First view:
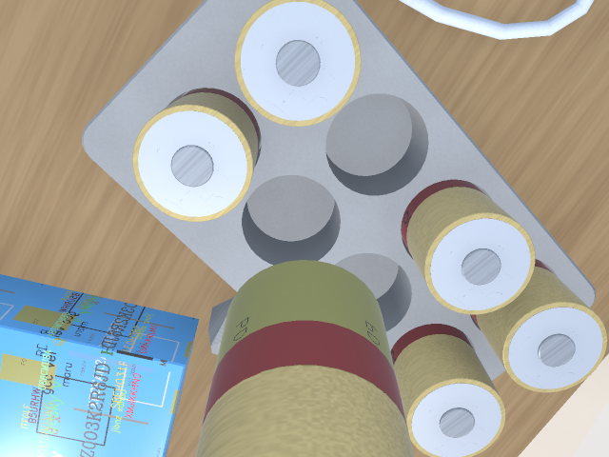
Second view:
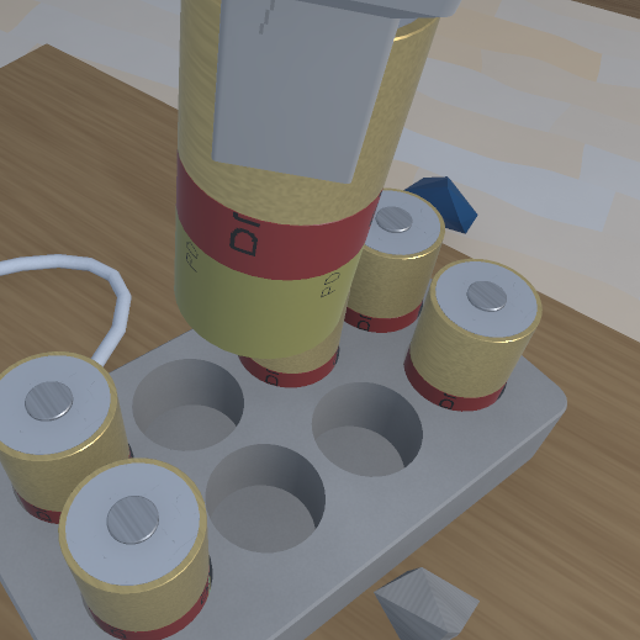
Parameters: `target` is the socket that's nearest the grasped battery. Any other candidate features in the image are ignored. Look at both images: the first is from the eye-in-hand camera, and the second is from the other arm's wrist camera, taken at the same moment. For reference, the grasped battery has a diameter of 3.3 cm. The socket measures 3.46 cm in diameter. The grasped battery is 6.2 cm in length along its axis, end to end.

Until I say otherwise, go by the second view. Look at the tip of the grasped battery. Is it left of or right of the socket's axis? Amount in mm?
Left, 5 mm
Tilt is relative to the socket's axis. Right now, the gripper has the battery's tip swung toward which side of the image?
Left
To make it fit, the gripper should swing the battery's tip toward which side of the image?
Right
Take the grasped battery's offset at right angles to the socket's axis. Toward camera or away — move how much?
3 mm toward the camera.
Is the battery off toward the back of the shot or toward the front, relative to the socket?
Toward the back
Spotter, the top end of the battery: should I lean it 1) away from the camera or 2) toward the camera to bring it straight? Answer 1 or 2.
1
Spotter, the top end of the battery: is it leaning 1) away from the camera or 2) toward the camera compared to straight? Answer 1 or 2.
2
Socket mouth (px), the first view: (291, 222)
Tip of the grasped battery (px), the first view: (304, 328)
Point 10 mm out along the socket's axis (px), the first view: (291, 232)
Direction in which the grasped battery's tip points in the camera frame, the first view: [0.00, -0.41, 0.91]
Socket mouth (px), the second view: (265, 495)
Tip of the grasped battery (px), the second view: (259, 290)
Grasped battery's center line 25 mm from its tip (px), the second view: (277, 191)
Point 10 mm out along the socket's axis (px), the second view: (267, 479)
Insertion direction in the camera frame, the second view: [-0.06, 0.58, 0.81]
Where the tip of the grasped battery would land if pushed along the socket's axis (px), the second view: (248, 486)
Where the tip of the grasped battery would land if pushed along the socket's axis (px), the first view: (298, 208)
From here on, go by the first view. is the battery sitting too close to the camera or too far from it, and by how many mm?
too close to the camera, 5 mm
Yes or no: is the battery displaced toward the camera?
Yes
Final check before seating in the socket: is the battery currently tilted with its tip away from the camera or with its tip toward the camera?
It is tilted with its tip 4° toward the camera.
